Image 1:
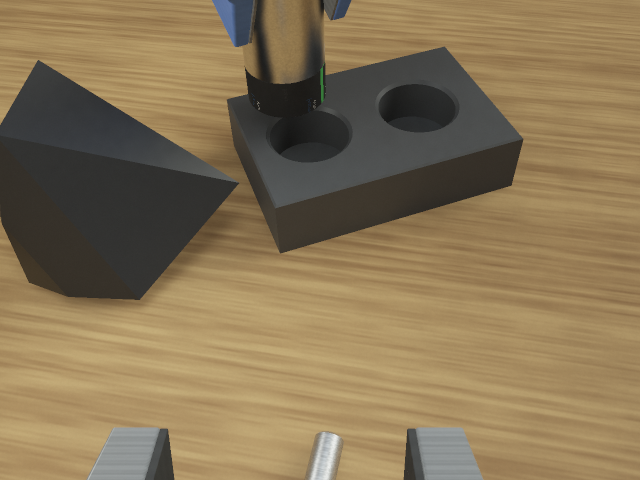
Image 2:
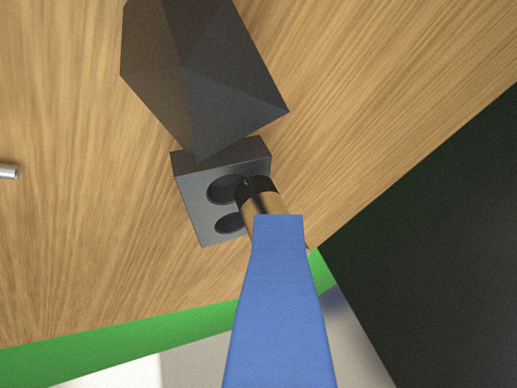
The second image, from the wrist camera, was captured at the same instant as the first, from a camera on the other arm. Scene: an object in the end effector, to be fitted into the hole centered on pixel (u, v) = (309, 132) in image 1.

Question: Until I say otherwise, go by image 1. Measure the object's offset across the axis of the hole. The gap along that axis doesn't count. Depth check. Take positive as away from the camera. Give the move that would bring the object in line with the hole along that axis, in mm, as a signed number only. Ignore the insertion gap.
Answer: -13
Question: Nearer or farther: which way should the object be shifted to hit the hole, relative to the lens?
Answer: Nearer
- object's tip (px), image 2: [253, 189]
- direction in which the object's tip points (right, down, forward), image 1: [0.03, 0.65, 0.76]
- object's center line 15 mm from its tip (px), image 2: [262, 208]
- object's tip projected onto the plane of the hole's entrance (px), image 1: [288, 109]
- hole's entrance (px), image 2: [228, 190]
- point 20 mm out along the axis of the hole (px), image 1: [306, 83]
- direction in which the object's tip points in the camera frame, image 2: [-0.36, -0.74, 0.57]
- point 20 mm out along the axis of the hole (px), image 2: [238, 215]
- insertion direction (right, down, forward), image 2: [-0.36, -0.74, 0.57]
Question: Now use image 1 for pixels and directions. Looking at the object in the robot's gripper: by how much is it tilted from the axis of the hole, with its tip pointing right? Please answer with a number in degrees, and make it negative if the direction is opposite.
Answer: 0
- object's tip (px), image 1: [287, 93]
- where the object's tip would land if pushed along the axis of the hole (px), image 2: [250, 182]
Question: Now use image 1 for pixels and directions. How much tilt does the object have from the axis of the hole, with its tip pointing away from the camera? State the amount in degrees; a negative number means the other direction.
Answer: 0
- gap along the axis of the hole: 0.7 cm
